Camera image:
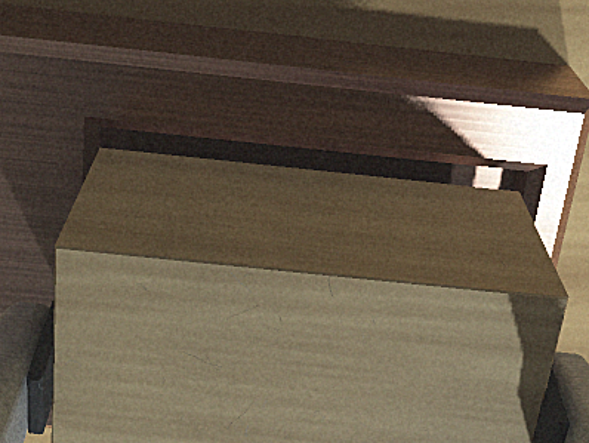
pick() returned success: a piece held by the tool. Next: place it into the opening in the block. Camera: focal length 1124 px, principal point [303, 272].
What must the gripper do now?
It's lined up and straight, so guide it straight in.

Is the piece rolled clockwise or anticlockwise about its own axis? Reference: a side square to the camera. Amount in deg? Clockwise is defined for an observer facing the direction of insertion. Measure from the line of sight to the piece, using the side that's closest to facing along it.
Clockwise, 6°
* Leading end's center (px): [297, 280]
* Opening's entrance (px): [302, 273]
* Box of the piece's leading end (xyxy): [92, 147, 518, 400]
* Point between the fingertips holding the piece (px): [298, 350]
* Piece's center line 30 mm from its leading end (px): [297, 389]
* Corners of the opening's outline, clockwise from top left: [98, 131], [531, 176], [483, 398], [90, 362]
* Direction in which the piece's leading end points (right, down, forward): [0.00, -0.44, 0.90]
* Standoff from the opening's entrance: 2.0 mm
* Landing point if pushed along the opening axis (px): [297, 274]
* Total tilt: 0°
